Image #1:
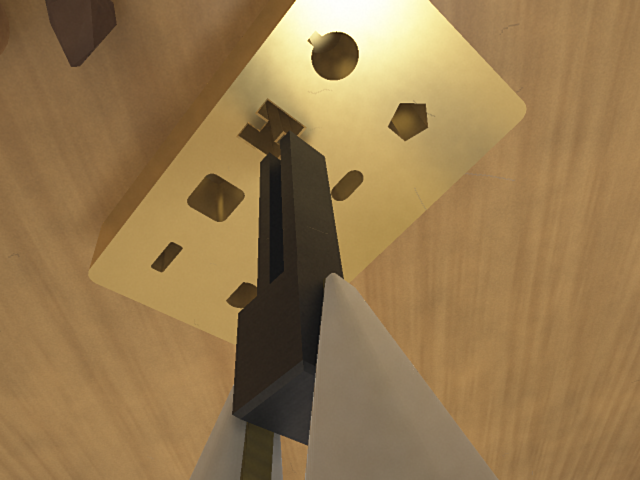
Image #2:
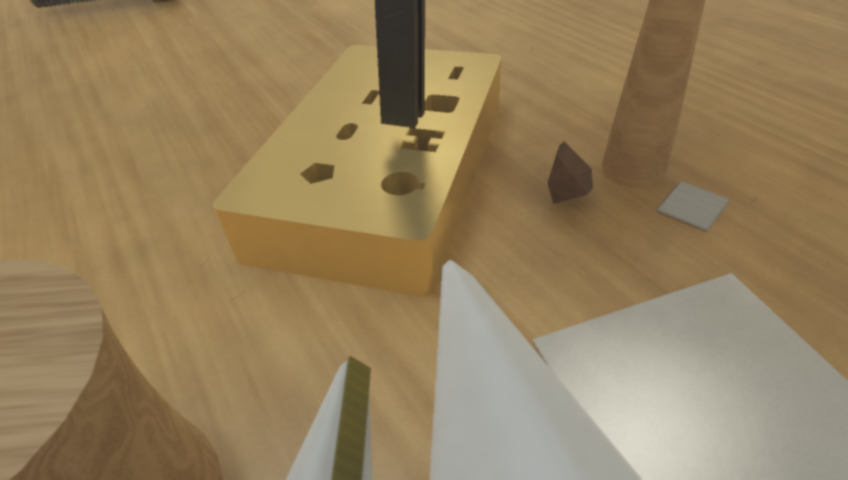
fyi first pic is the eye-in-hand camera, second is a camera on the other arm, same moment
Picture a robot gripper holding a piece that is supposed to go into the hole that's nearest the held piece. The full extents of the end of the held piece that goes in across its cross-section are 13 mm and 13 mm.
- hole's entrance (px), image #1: (271, 132)
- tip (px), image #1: (292, 159)
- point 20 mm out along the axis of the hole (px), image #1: (278, 165)
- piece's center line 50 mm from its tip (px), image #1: (300, 283)
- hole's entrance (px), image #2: (422, 139)
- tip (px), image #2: (403, 118)
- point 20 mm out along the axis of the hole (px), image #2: (418, 90)
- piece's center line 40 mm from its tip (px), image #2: (400, 4)
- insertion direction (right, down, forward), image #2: [0.06, 0.73, 0.68]
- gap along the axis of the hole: 7.8 mm
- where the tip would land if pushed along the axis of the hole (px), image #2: (404, 136)
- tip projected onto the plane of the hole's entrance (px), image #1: (289, 146)
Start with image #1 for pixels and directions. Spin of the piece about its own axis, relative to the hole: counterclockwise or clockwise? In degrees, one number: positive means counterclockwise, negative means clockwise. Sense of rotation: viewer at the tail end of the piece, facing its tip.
0.0
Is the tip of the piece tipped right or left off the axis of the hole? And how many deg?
right, 5.7 degrees
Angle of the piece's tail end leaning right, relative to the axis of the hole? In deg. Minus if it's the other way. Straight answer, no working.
-5.7
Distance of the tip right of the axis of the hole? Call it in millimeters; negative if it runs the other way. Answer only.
+4.0
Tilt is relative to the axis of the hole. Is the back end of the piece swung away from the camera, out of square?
Yes
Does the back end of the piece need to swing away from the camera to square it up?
No
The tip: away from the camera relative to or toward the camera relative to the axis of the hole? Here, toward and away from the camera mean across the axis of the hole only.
away
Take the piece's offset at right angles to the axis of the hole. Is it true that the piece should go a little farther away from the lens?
No
